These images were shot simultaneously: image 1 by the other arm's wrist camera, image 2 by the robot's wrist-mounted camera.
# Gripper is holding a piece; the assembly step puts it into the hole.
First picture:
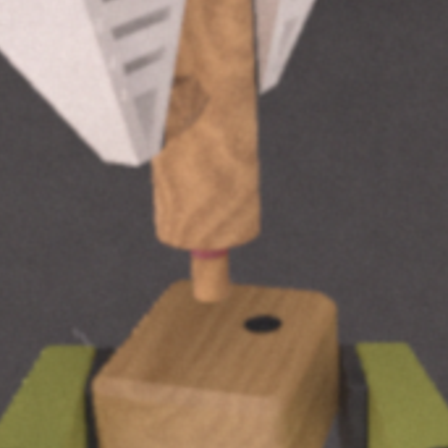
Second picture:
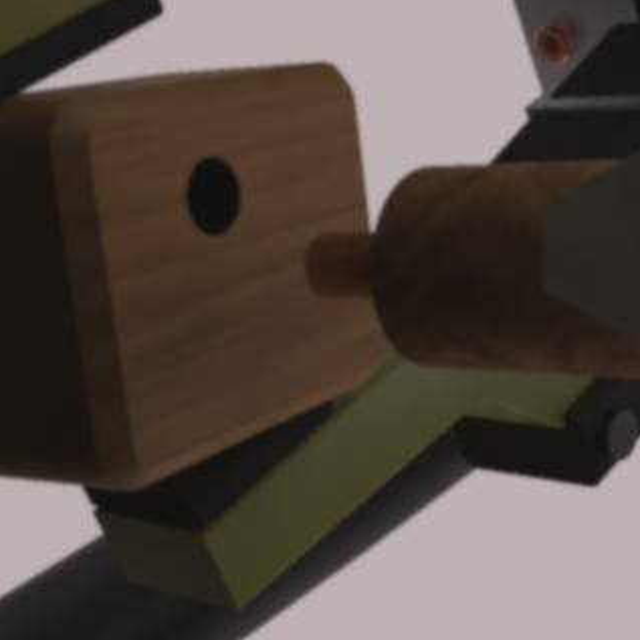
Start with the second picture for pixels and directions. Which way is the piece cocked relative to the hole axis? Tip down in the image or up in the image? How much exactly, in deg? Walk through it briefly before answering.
Tip at (326, 265)
10 mm back along its center line: (454, 266)
If it were straight, that would be at (459, 266)
The difference has a component of 0.2 px down in the image
At about 16.58 px/mm, that's 0.2 / 16.58 = 0.0 mm
Its rear end leans asin(0.0 / 10) = 0° that way
Final answer: 0°

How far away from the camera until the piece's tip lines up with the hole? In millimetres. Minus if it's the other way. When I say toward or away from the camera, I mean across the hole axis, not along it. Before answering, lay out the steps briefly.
The second picture: tip at (326, 265), hole at (214, 196)
The first picture: tip at (211, 294), hole at (262, 324)
Let g be the gap along the axis, d the offset away from the second picture's camera, and s the offset downward in the second picture
s ≈ 4.4 mm
In the second picture it looks 6.8 mm out along the axis: 0.75 g + 0.66 d - 0.02 s = 6.8
In the first picture it looks 3.9 mm out along the axis: 0.88 g - 0.42 d + 0.23 s = 3.9
Solving: g = 5.4 mm, d = 4.3 mm
Final answer: -4.3

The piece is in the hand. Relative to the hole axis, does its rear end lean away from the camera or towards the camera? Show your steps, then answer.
Tip at (326, 265)
10 mm back along its center line: (454, 266)
If it were straight, that would be at (459, 266)
The difference has a component of 4.1 px towards the camera
At about 8.96 px/mm, that's 4.1 / 8.96 = 0.5 mm
Its rear end leans asin(0.5 / 10) = 3° that way, so its tip points away from the camera
Final answer: Towards
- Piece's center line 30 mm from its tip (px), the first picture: (199, 51)
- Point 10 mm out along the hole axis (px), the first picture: (258, 250)
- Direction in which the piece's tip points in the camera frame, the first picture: [0.05, 0.96, 0.29]
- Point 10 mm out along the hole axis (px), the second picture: (343, 193)
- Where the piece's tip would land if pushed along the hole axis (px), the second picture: (260, 265)
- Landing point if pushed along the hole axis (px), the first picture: (214, 333)

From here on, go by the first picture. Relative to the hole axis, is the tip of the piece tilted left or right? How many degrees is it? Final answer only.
Left, 1°

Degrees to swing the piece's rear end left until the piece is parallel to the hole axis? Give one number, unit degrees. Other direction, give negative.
1

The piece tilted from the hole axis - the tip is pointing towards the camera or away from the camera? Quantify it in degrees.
Towards, 2°

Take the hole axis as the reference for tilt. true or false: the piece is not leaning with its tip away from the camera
true

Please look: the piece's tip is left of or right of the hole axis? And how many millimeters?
Left, 6.0 mm
